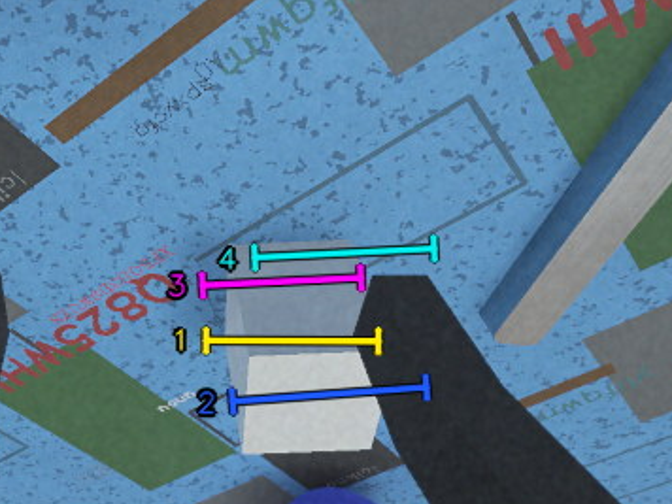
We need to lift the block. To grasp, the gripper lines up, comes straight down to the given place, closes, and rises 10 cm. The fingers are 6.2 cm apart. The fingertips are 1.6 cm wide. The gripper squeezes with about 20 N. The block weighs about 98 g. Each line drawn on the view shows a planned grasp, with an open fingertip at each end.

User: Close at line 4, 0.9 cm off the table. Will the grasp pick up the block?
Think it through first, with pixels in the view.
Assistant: Open fingertips: (254, 257) and (434, 248)
Way in: a finger hits the block at (274, 366).
Answer: No.
